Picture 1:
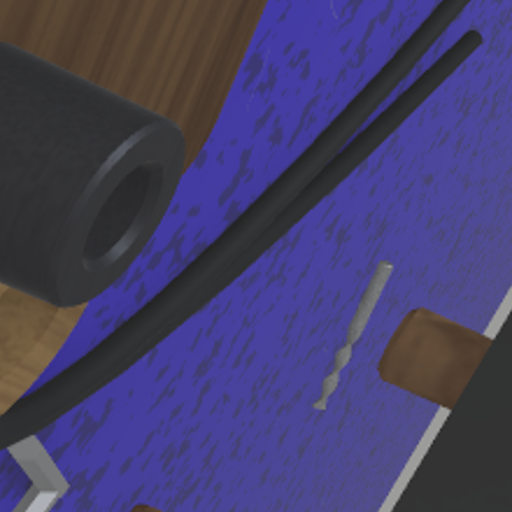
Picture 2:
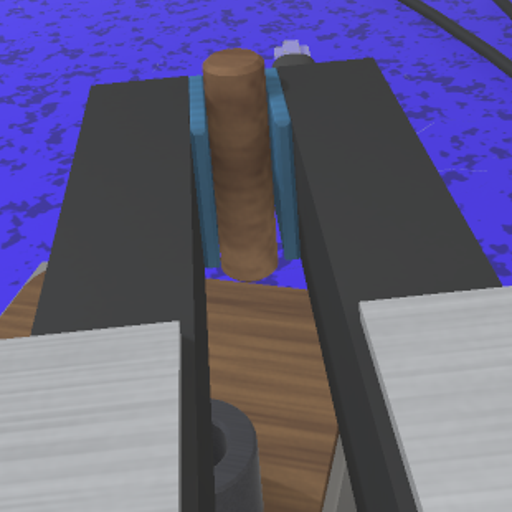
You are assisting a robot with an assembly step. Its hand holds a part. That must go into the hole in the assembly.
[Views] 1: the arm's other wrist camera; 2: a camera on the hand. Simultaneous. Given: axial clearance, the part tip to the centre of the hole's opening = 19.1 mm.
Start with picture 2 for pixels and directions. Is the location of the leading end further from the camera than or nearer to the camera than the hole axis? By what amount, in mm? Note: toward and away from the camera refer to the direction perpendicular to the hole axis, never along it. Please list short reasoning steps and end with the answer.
Picture 2: leading end at (250, 267), hole at (193, 443)
Picture 1: leading end at (395, 339), hole at (124, 216)
Let g be the gap along the axis, d the offset away from picture 2's camera, and s the offset to the right in picture 2
s ≈ 9.7 mm
In picture 2 it looks 19.6 mm out along the axis: 0.7 g + 0.71 d - 0.04 s = 19.6
In picture 1 it looks 22.2 mm out along the axis: 0.95 g + 0.21 d + 0.21 s = 22.2
Solving: g = 19.2 mm, d = 9.2 mm
So: further, 9.2 mm
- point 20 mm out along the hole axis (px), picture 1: (385, 333)
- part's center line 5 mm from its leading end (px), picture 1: (448, 364)
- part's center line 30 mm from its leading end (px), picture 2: (232, 58)
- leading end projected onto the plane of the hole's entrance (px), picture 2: (260, 381)
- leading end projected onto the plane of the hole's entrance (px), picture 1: (174, 240)
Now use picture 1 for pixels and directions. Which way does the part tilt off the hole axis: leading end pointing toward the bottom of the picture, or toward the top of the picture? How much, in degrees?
0 deg
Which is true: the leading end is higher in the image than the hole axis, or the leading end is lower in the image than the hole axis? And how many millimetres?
lower, 0.2 mm
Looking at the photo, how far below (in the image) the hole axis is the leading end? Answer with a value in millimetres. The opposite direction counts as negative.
+0.2
